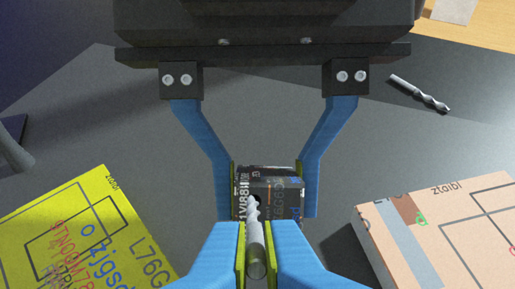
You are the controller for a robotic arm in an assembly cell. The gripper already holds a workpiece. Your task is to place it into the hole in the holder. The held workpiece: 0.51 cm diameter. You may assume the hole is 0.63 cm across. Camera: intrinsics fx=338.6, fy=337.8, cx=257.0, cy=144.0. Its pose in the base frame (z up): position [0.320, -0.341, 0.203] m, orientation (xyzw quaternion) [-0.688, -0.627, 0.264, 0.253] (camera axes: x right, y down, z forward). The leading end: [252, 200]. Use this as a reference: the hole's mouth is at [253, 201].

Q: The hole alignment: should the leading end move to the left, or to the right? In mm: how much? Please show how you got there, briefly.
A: Leading end at [252, 200], hole at [253, 201]
Gap along the axis ≈ 3.1 mm
Pushed straight in, it lands at [252, 199]
Its miss has a component of 1.6 px to the left
Scale that way ≈ 2.39 px/mm
Offset = 1.6 / 2.39 = 0.7 mm
Answer: Right, 0.7 mm

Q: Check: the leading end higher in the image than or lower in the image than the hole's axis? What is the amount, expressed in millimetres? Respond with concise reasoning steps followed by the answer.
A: Leading end at [252, 200], hole at [253, 201]
Gap along the axis ≈ 3.1 mm
Pushed straight in, it lands at [252, 199]
Its miss has a component of 2.9 px toward the top of the picture
Scale that way ≈ 2.34 px/mm
Offset = 2.9 / 2.34 = 1.2 mm
Answer: Higher, 1.2 mm

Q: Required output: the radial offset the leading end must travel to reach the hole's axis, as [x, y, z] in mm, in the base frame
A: [0.9, 0.6, -1.0]

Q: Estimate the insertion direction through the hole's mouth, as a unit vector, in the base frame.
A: [-0.74, 0.00, -0.67]

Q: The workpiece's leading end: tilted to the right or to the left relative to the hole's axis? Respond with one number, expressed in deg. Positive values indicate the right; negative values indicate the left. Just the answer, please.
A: 0

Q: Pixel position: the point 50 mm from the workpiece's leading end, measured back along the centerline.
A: [255, 248]

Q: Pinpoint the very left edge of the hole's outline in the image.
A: [246, 202]

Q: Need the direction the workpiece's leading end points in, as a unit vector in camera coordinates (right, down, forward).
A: [-0.03, -0.08, 1.00]

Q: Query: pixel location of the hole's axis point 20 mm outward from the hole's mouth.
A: [254, 216]

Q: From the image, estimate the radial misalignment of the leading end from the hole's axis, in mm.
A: 1.4 mm
